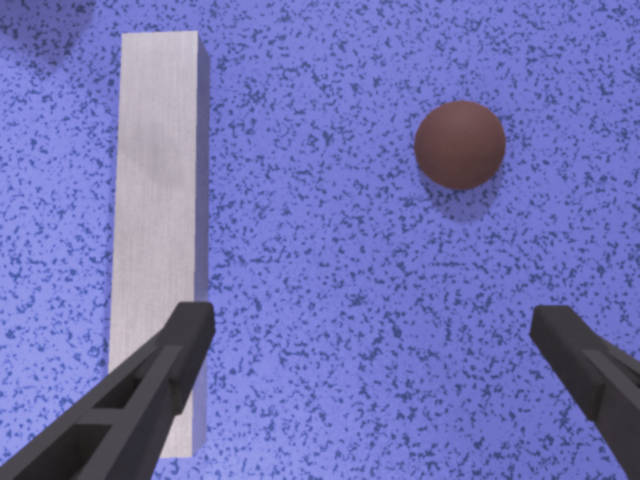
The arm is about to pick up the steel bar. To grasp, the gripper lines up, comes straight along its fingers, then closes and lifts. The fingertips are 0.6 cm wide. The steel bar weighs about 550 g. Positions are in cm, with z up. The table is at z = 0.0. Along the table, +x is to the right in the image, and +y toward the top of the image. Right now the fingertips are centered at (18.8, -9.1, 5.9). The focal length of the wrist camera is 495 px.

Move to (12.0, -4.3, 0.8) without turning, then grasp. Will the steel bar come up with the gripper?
Yes

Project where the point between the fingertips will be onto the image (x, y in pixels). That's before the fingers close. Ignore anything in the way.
(164, 185)

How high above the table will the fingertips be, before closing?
0.8 cm

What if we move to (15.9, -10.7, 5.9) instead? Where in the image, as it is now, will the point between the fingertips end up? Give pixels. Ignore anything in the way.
(245, 392)

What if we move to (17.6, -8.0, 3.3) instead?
(322, 283)

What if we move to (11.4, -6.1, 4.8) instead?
(91, 208)

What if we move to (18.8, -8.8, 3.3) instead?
(364, 310)
